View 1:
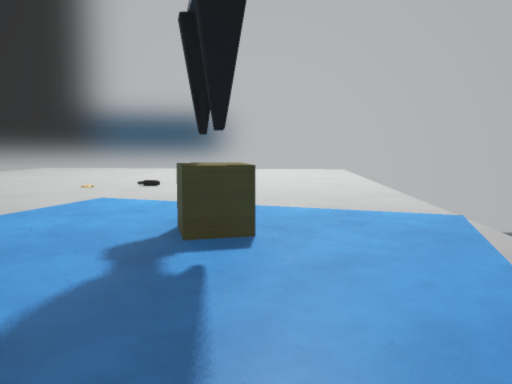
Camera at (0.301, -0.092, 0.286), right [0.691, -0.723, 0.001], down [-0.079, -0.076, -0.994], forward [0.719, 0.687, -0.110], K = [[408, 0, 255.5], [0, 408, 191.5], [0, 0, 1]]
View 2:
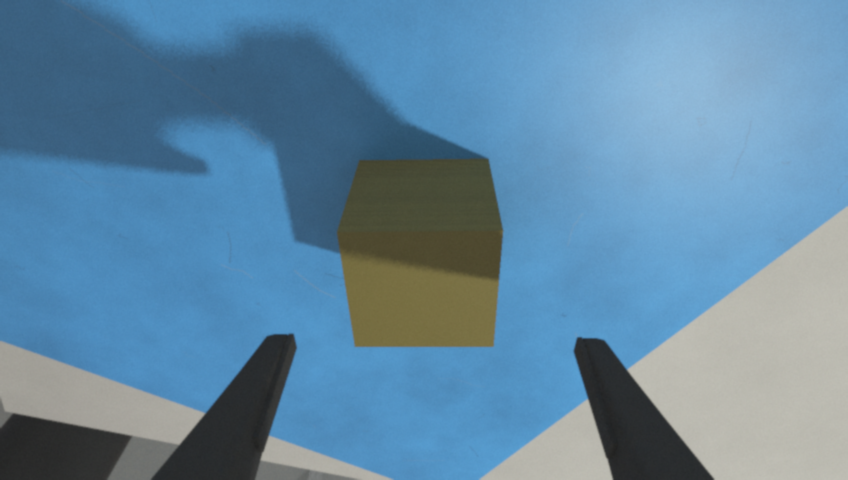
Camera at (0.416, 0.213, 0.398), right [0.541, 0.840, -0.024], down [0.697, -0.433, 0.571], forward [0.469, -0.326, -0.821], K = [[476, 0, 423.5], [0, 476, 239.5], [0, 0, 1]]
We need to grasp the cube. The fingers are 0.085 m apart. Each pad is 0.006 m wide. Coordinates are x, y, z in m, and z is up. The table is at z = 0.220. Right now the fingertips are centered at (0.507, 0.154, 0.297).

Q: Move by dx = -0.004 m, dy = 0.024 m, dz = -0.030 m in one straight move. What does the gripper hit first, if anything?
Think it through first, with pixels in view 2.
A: Path of the gripper's tip: (434, 341) to (488, 240)
Height above the table: 0.077 m to 0.047 m
After 0.032 m, a finger hits the cube at (351, 264).
Answer: The cube
